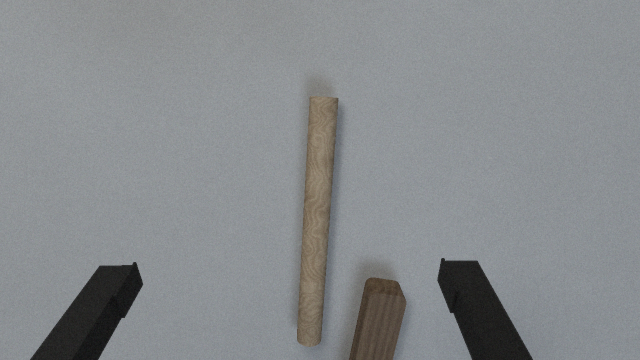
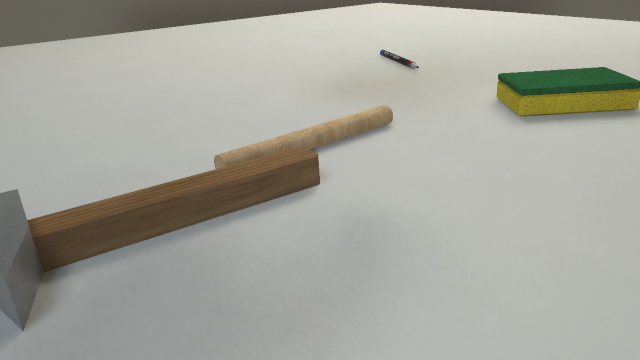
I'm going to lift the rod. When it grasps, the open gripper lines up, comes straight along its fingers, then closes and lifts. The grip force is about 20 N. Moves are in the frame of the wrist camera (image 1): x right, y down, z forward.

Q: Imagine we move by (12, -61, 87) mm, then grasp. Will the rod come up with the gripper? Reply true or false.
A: false

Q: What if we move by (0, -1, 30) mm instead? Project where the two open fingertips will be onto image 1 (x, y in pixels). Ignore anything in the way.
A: (175, 252) and (415, 248)
